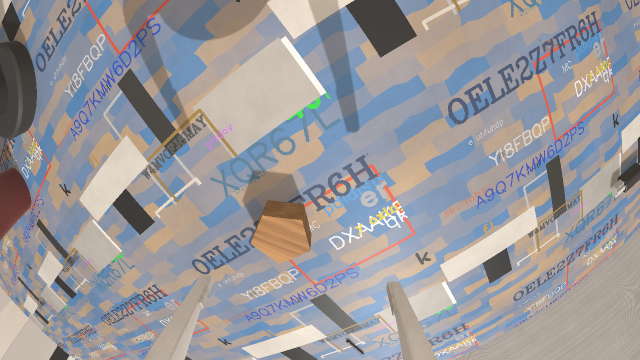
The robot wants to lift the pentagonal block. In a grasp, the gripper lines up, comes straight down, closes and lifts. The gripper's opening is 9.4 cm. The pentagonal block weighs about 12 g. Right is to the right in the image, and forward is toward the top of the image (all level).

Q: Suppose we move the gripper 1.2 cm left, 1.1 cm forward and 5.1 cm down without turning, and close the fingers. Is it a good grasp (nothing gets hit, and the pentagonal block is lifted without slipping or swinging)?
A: Yes.

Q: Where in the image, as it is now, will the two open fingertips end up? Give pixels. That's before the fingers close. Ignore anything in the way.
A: [216, 212] and [356, 216]

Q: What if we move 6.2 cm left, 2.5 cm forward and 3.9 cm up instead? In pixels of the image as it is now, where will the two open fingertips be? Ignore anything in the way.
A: [72, 278] and [248, 313]

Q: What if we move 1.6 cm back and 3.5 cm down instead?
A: [233, 259] and [374, 263]
